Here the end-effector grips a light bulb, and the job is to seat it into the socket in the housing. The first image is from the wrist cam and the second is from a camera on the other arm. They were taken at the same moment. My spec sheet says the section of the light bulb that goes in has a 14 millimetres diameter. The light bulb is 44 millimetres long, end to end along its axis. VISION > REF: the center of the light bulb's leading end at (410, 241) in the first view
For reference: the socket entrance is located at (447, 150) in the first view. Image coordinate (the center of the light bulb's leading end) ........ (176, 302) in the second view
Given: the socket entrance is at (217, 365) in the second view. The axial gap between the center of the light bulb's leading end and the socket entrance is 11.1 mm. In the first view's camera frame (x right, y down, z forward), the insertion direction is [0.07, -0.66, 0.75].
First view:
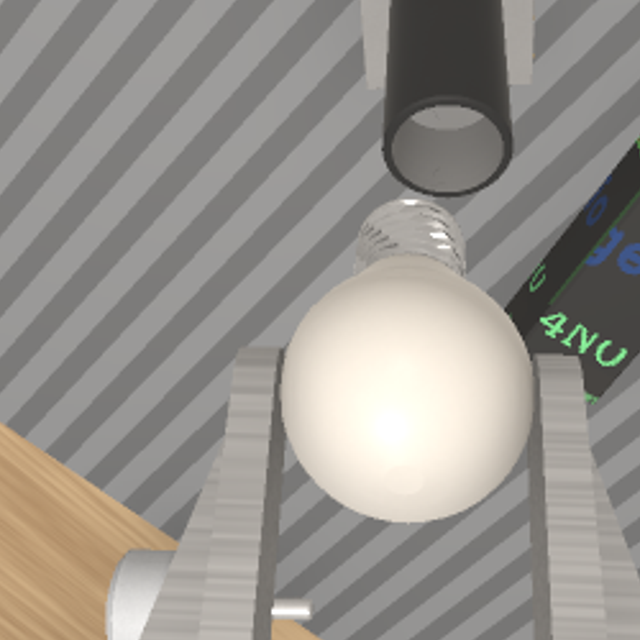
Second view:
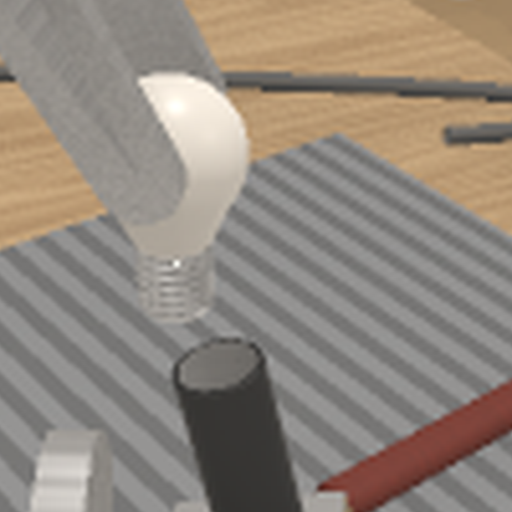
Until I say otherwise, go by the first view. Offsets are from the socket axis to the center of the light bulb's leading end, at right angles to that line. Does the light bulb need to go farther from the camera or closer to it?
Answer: Closer to the camera, by 6.2 mm.
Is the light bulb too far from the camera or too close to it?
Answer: Too far from the camera, by 6.2 mm.
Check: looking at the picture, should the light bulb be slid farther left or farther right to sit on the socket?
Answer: Farther right
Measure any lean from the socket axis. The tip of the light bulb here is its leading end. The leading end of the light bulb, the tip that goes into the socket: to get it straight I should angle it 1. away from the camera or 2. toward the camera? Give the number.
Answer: 2
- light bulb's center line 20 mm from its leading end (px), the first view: (408, 333)
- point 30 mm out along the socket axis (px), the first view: (449, 315)
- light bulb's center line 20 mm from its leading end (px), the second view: (171, 207)
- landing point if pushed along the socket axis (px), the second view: (190, 352)
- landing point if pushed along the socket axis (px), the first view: (411, 185)
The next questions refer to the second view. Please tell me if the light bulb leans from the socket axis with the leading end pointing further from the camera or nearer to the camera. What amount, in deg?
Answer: 4° further
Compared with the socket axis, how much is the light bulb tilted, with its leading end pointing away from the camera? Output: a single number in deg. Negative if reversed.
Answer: 4
